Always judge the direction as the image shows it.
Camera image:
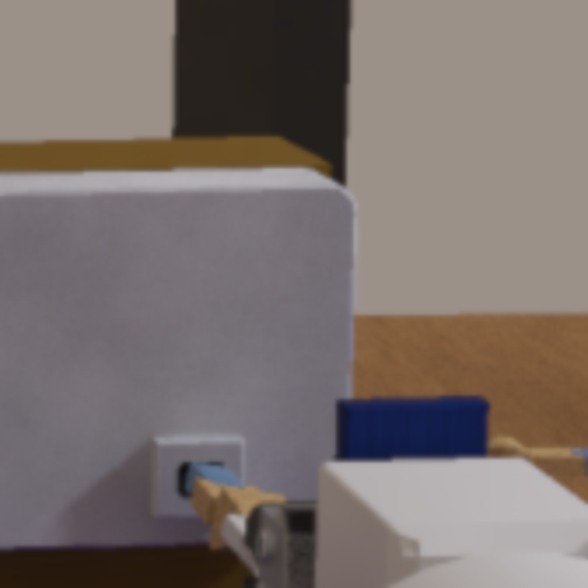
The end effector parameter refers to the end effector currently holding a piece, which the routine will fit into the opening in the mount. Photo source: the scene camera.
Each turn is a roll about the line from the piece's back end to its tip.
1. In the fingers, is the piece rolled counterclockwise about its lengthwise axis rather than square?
No
